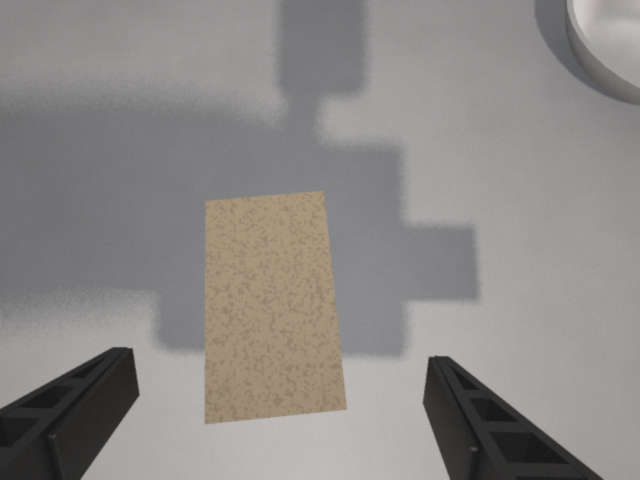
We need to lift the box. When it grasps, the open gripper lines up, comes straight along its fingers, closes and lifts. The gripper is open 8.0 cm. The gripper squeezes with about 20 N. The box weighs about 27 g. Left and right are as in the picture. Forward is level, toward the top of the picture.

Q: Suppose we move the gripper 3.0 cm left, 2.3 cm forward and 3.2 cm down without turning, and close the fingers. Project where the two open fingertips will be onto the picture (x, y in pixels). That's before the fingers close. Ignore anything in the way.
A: (108, 303) and (317, 309)

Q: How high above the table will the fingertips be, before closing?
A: 1.7 cm

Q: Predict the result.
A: A finger hits the box on the way in.

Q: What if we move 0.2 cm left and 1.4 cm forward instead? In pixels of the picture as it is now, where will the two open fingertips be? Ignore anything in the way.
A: (138, 321) and (414, 328)

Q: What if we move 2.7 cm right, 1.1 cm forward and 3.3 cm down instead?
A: (255, 335) and (468, 341)
